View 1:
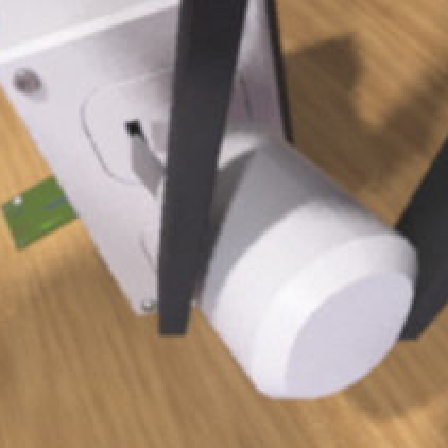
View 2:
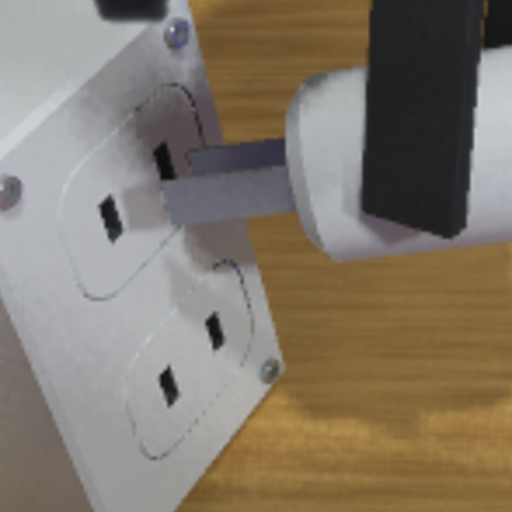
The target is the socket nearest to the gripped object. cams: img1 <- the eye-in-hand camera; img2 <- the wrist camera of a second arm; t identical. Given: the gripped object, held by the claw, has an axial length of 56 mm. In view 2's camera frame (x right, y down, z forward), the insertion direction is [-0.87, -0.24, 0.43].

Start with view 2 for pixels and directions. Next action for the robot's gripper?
Tilt the gripped object's tail end 24.0° down in the image and 12.2° toward the camera, pivoting on its tip. Roll it 19.6° counterclockwise, as seen from its tail end. Move the gripped object 2.4 mm down in the image and 2.4 mm away from the camera. Then slide it straight in.
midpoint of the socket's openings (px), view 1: (168, 128)
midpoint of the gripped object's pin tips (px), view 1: (165, 143)
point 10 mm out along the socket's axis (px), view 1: (169, 165)
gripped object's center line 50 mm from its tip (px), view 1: (321, 312)
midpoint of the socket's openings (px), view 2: (138, 191)
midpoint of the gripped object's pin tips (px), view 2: (178, 187)
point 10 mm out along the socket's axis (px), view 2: (193, 209)
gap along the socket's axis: 8.0 mm
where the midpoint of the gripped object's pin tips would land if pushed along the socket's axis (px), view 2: (134, 173)
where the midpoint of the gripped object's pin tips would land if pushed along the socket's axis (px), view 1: (165, 113)
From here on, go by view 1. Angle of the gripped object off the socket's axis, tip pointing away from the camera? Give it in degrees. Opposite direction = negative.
13.4
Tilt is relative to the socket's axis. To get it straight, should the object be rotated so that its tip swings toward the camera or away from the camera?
Toward the camera
